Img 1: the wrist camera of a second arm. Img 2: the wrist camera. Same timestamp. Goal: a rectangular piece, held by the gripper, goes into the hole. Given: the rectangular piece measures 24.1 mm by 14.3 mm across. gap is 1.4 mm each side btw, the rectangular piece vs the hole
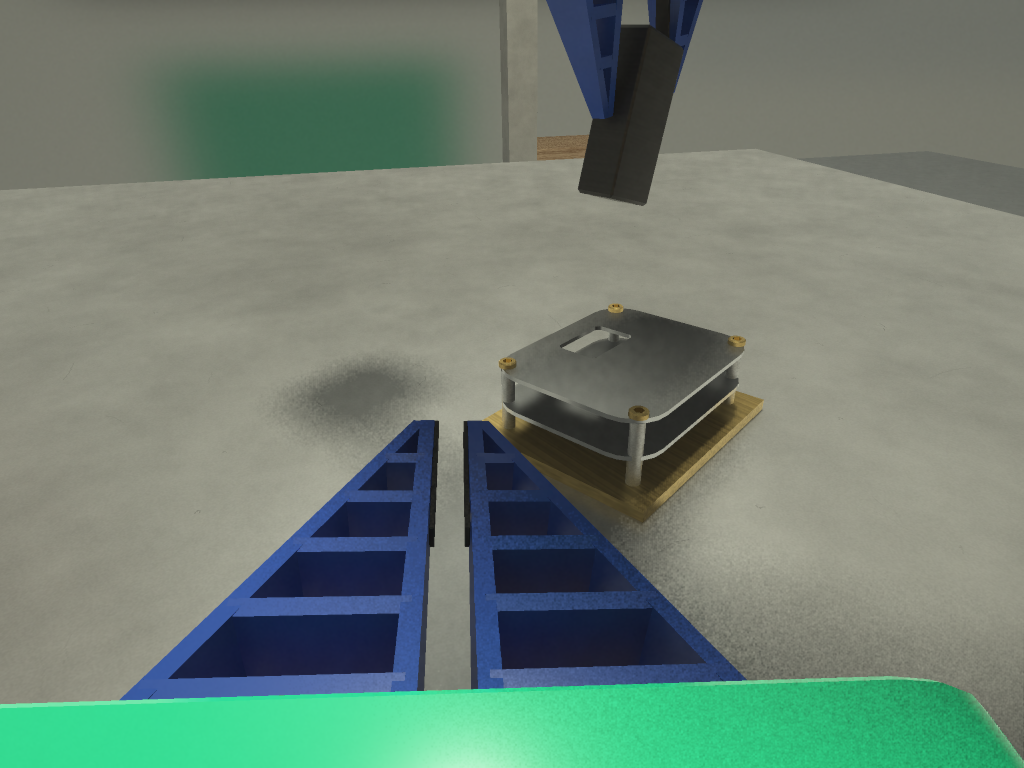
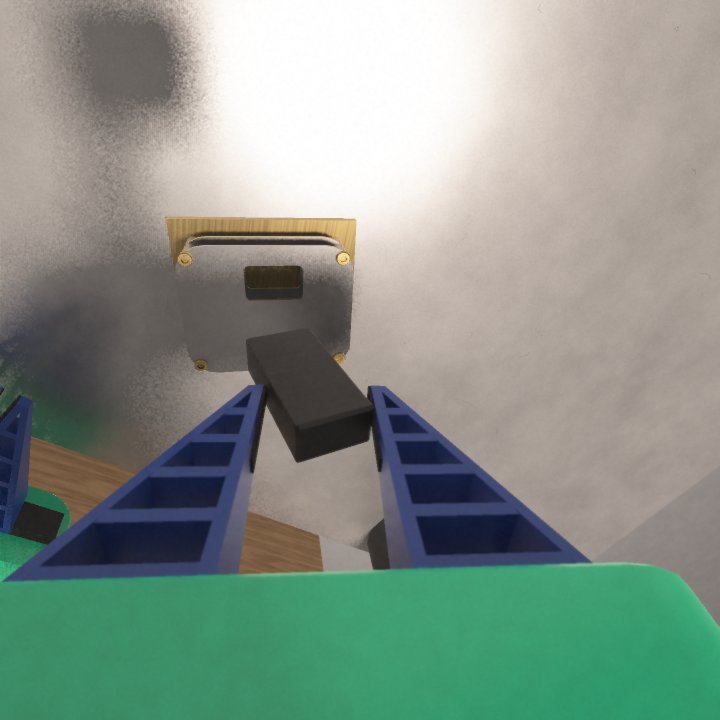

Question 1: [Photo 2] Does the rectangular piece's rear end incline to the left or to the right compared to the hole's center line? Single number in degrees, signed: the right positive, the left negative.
16.4

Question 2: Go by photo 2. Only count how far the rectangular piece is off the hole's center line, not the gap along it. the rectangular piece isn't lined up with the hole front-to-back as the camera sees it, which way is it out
back, away from the camera

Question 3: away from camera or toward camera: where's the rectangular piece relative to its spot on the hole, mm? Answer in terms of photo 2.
away from camera, 4 mm
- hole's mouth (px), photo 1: (596, 341)
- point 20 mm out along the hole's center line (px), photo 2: (275, 300)
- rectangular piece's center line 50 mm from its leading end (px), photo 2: (334, 432)
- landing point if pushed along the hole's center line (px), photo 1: (604, 343)
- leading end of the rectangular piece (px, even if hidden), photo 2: (278, 348)
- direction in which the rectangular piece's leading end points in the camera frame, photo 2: [-0.46, -0.51, 0.73]
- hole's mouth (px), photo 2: (274, 283)
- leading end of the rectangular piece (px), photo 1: (612, 199)
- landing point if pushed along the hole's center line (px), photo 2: (274, 291)
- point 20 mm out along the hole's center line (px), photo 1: (598, 292)

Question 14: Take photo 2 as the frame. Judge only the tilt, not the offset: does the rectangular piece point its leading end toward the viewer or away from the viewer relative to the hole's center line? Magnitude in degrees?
toward, 1.9°
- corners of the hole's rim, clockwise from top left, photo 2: (243, 266), (302, 265), (303, 299), (246, 300)

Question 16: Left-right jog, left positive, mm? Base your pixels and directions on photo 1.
3 mm

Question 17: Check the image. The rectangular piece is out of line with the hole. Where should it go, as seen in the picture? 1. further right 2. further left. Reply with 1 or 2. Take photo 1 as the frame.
2
